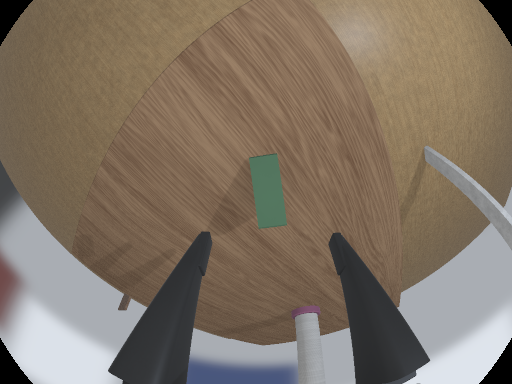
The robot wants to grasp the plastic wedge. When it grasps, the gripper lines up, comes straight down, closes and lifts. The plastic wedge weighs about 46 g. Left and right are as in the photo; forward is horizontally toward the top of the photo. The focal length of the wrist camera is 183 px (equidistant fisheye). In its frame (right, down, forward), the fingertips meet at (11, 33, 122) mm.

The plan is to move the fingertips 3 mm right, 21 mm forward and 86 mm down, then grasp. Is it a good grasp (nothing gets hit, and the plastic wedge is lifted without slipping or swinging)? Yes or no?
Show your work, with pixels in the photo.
Open fingertips: (229, 157) and (312, 160)
Their height above the table: 18 mm
Way in: clear.
Between the pads: nothing. They close 13 mm short of it.
Answer: No

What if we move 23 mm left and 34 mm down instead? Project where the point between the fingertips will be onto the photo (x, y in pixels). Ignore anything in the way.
(242, 208)

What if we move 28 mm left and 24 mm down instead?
(234, 215)
